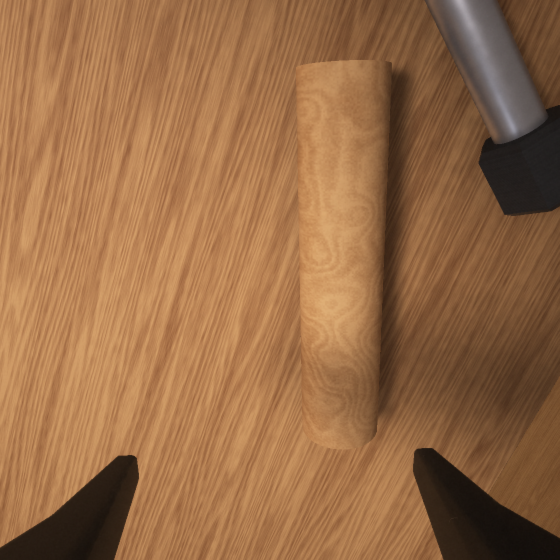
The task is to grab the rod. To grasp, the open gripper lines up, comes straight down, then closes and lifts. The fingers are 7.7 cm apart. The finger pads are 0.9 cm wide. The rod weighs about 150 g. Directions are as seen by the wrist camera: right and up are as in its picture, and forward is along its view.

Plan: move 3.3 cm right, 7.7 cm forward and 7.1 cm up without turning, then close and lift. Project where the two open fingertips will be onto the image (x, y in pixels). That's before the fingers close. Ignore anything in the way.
(264, 236) and (437, 233)

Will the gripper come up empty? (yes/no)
yes

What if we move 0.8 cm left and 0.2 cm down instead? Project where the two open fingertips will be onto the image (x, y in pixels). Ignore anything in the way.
(109, 474) and (385, 467)

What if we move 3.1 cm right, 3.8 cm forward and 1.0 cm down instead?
(257, 453) and (470, 448)

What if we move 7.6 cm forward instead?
(190, 398) and (364, 394)

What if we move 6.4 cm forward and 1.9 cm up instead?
(184, 359) and (370, 355)

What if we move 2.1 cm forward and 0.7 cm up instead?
(157, 418) and (395, 412)

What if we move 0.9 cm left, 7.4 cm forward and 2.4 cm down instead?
(167, 454) and (344, 450)

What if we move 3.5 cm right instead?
(262, 467) and (536, 460)

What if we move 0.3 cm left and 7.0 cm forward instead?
(180, 401) and (360, 397)
